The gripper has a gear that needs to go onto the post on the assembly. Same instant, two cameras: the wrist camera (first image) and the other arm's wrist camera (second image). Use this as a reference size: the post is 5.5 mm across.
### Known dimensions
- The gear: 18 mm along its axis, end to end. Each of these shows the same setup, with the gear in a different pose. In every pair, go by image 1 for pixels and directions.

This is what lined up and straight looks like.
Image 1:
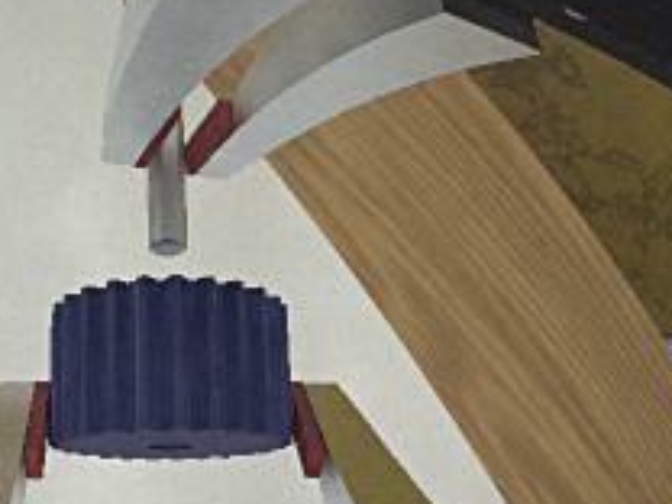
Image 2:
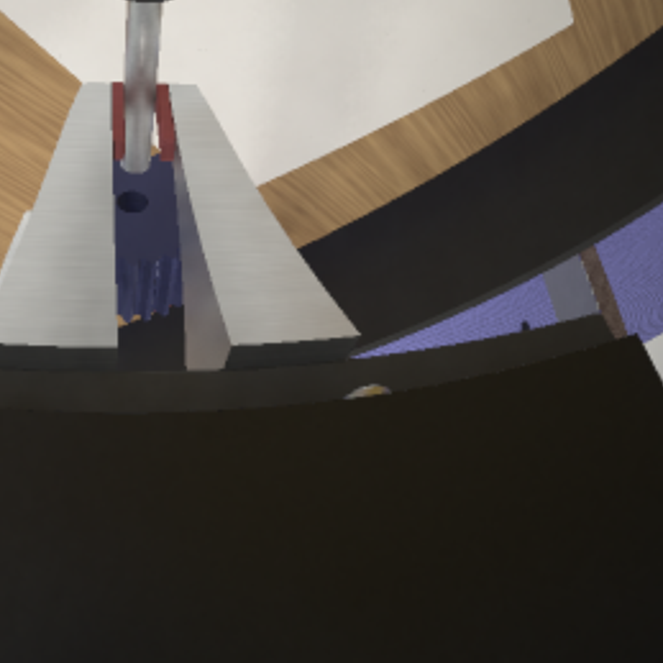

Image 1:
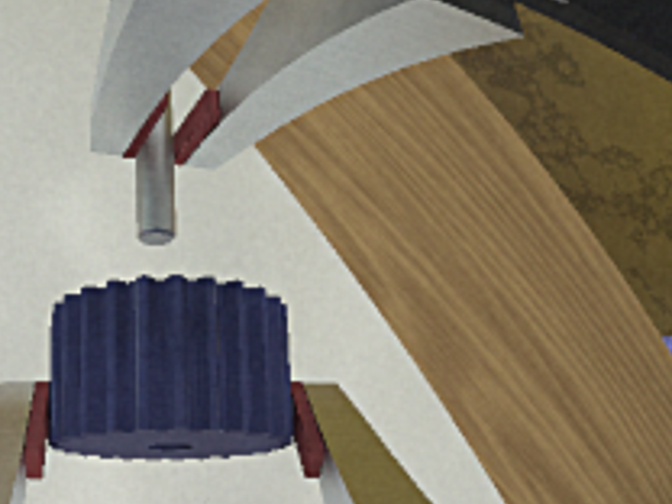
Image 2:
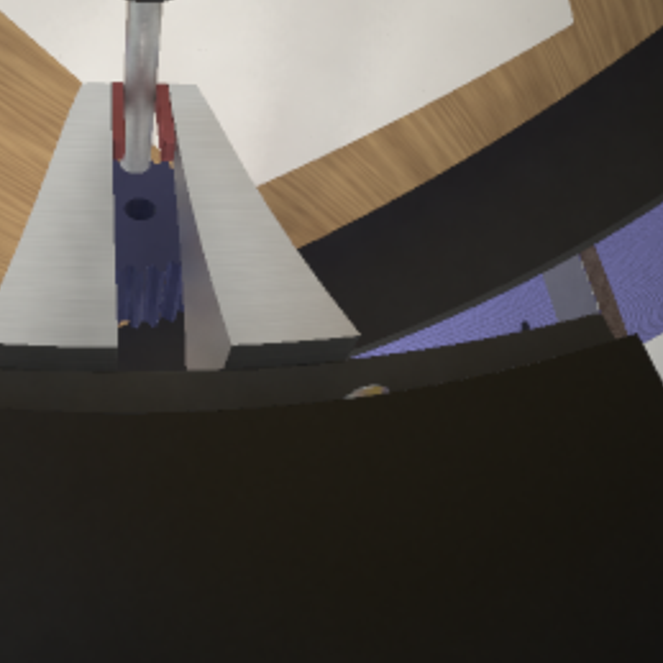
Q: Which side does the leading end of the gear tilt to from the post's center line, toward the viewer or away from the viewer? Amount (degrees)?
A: 0°

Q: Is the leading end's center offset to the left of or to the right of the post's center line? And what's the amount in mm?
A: right, 2 mm

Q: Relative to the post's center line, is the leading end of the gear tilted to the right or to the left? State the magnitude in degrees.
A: 0°

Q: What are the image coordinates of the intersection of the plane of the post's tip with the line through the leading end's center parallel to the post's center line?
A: [167, 239]

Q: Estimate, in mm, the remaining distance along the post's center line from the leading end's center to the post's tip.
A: 11 mm

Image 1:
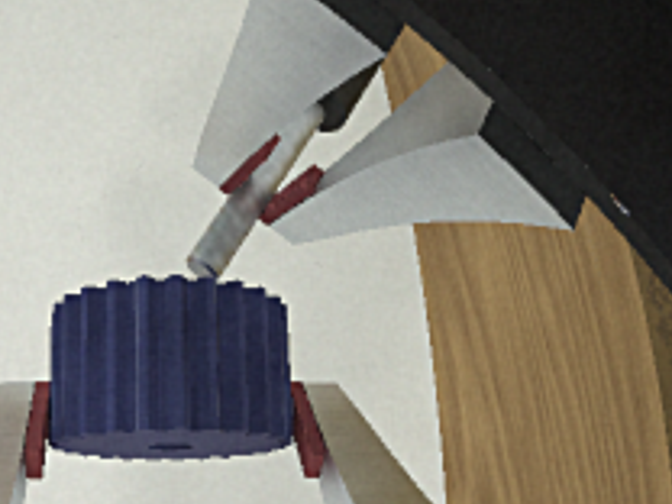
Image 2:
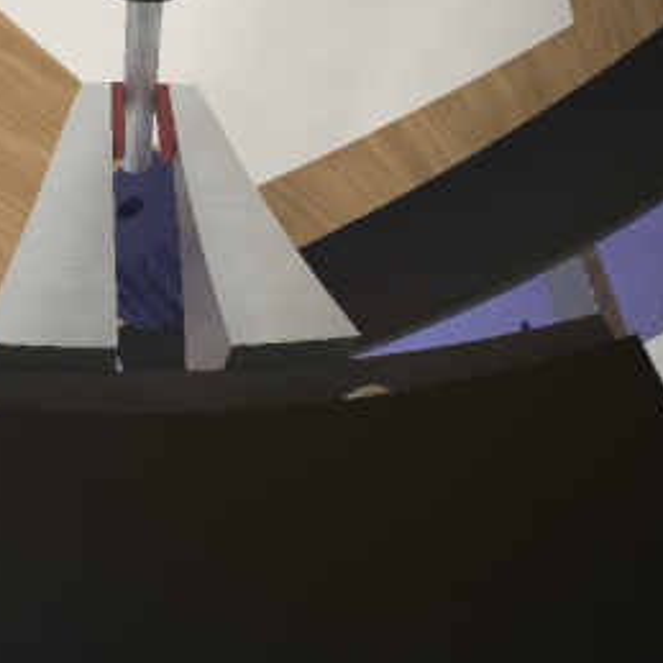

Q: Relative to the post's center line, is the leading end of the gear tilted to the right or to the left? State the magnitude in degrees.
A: left, 33°

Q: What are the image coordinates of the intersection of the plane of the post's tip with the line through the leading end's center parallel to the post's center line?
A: [202, 265]

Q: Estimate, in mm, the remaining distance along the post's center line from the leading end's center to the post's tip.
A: 9 mm
